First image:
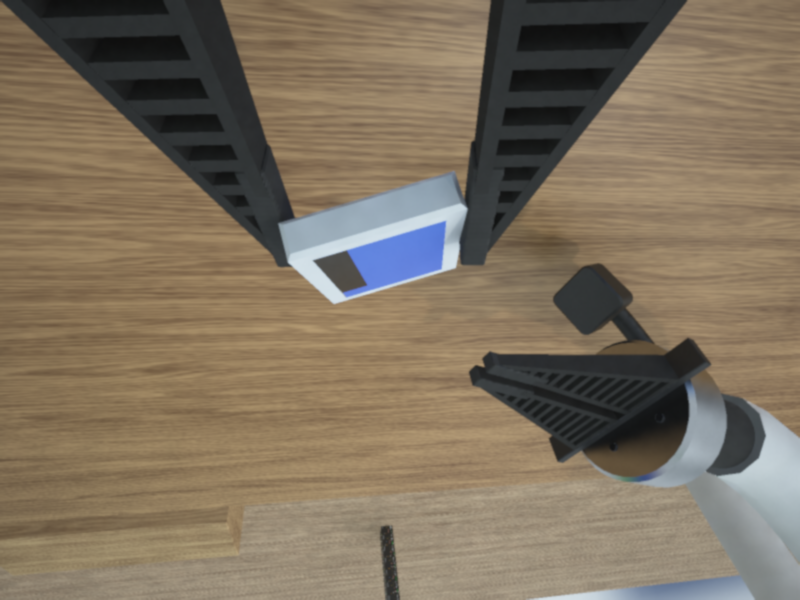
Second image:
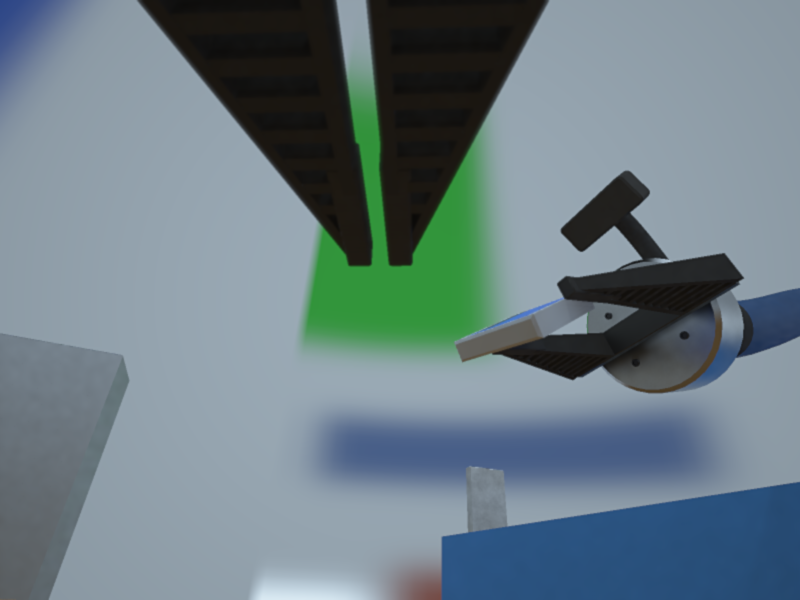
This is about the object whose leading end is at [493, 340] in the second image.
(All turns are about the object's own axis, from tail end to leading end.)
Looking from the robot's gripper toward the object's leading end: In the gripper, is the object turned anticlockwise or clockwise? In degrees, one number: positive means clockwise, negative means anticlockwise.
-16

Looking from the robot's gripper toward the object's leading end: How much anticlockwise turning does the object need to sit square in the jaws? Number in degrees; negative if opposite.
-16

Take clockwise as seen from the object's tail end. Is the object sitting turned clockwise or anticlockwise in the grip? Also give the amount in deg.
16 deg anticlockwise

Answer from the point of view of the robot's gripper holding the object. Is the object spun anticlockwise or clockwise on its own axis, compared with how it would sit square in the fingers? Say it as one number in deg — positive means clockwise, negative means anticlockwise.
-16
